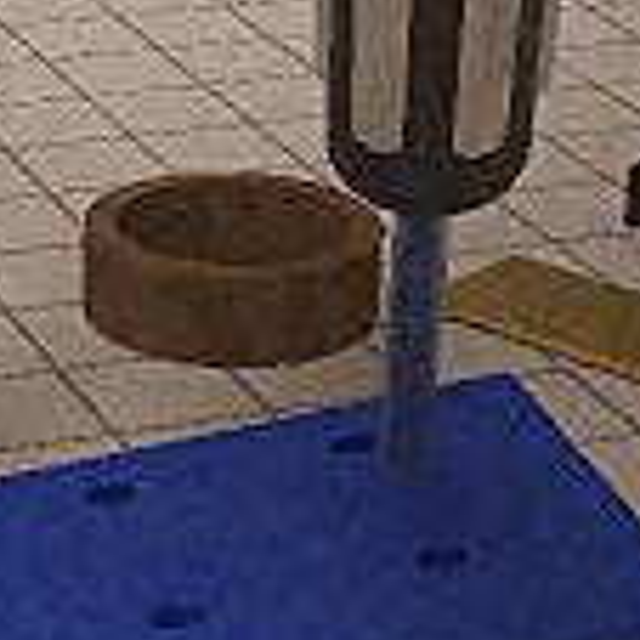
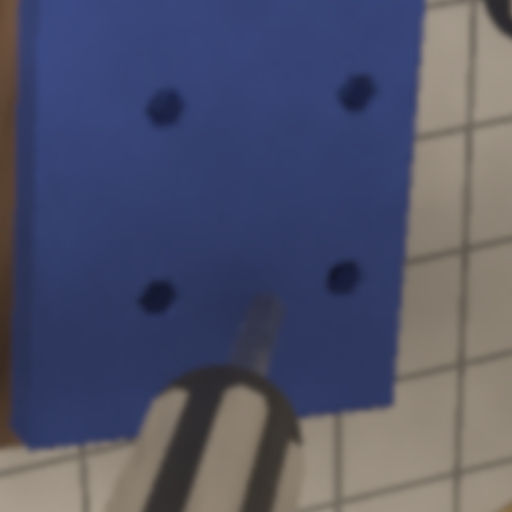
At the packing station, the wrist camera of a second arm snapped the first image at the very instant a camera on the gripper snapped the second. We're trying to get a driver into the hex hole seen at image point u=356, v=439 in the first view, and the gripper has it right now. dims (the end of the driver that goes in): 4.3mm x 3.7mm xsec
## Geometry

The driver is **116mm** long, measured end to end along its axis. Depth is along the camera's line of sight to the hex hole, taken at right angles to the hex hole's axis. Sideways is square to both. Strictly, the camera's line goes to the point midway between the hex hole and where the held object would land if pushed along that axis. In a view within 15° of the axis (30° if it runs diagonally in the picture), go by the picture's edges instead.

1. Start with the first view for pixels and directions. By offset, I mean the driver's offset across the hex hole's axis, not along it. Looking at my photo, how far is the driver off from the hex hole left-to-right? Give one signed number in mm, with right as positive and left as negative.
+4.1 mm

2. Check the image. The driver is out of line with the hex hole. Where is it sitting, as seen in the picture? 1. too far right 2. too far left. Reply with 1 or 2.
1

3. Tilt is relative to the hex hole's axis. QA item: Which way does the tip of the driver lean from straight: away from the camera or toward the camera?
The tip leans 30° away from the camera.

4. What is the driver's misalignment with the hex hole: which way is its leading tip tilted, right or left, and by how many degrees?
Left, 4 degrees

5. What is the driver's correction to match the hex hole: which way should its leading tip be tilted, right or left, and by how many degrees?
Right, 4 degrees

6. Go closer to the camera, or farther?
Farther.
